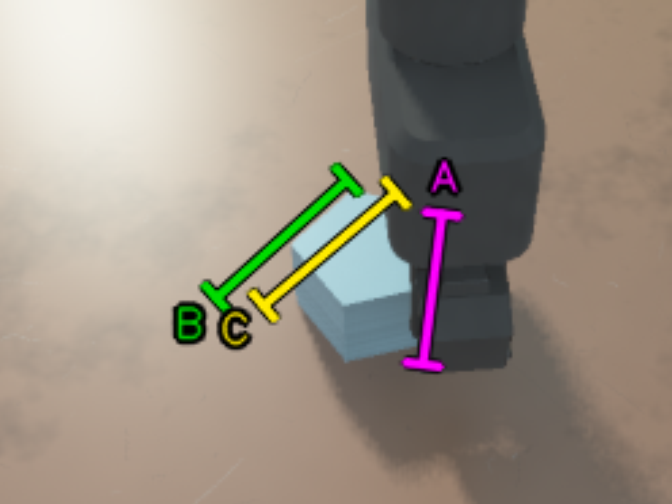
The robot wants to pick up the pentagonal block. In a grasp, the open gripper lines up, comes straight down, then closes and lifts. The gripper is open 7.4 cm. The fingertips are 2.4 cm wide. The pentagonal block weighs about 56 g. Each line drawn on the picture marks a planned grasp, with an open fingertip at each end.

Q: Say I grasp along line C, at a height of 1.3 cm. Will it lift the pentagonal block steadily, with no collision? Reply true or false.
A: true
